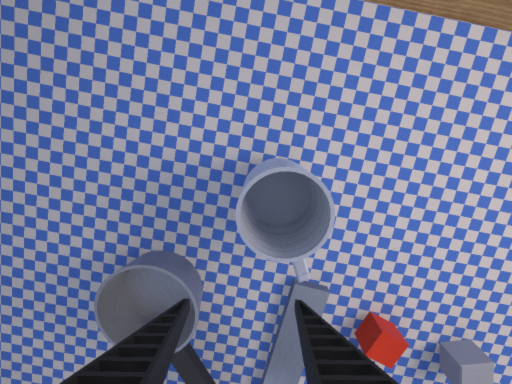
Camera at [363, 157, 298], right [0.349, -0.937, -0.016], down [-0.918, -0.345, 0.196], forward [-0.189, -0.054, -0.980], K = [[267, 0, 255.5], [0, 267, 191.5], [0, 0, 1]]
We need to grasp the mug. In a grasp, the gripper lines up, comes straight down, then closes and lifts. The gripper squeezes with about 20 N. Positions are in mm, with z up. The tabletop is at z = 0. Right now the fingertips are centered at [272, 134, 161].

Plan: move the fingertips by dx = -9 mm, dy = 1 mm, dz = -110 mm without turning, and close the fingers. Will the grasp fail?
Yes.
